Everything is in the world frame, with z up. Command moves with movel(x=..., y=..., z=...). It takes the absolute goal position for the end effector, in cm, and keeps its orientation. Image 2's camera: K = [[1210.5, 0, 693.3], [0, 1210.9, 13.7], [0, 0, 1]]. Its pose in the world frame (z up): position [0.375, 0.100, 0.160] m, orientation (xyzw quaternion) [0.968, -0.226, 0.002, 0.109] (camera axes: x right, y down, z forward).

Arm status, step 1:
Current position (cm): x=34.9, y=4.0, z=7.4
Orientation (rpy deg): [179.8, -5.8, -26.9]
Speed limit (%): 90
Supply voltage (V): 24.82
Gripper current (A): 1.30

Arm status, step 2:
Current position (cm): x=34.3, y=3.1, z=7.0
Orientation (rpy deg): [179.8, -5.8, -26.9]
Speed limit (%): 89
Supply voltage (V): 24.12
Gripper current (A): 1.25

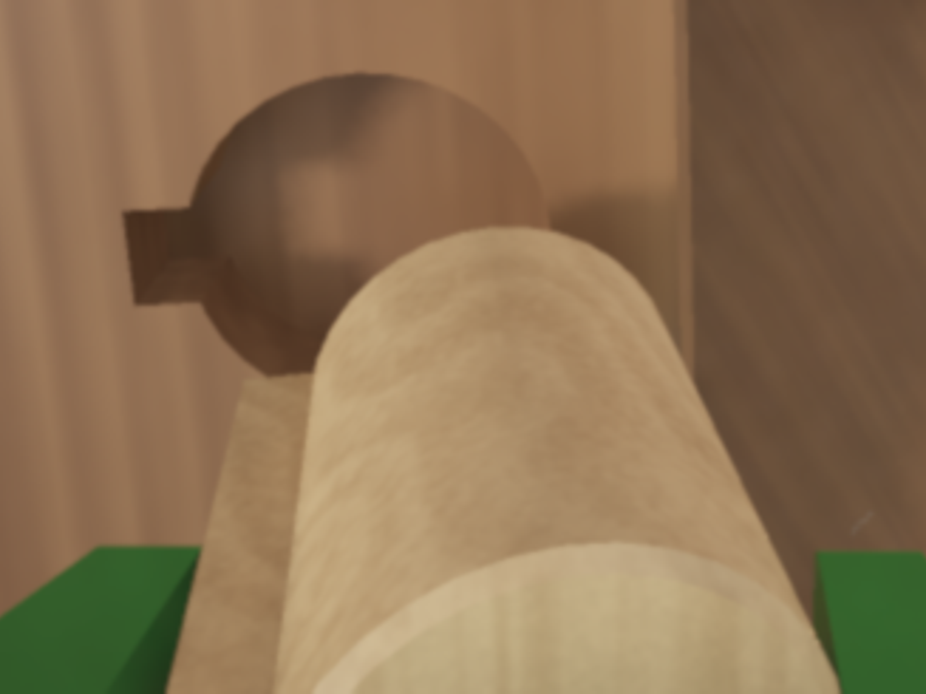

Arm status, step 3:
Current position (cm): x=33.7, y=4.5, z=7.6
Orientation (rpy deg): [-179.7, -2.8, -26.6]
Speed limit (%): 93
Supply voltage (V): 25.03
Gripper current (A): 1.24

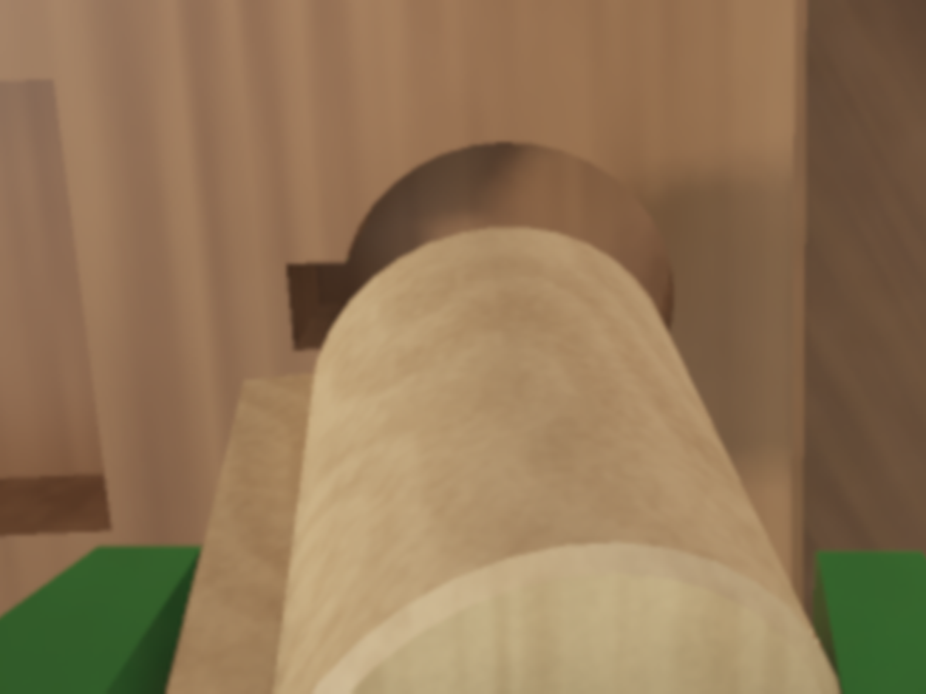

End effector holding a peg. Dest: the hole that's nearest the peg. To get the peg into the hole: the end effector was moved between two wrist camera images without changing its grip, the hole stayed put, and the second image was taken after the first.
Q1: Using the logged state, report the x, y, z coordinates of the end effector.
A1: x=33.7, y=4.5, z=7.6
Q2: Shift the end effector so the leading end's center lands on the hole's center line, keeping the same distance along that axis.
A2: movel(x=33.8, y=4.8, z=7.6)
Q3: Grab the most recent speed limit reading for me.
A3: 93%
